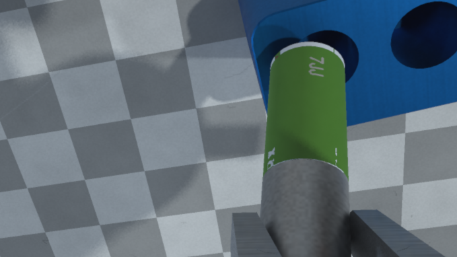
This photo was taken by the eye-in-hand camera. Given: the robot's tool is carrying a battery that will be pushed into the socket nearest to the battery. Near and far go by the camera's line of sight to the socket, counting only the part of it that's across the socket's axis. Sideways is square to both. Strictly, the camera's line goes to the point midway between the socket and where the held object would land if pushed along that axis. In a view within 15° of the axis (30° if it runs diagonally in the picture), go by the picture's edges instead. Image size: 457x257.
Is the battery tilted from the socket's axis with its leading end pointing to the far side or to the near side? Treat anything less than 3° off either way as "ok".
Near side
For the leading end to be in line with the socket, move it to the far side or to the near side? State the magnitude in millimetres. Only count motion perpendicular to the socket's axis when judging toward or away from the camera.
Far side, 5 mm
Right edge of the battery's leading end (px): (343, 58)
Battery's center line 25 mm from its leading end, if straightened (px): (328, 117)
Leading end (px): (306, 67)
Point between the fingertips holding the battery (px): (301, 226)
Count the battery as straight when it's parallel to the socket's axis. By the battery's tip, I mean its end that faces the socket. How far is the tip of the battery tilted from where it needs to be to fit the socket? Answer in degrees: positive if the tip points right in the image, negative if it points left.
+17°
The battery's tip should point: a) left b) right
a
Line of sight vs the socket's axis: 29°
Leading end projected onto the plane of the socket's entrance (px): (301, 55)
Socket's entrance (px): (322, 62)
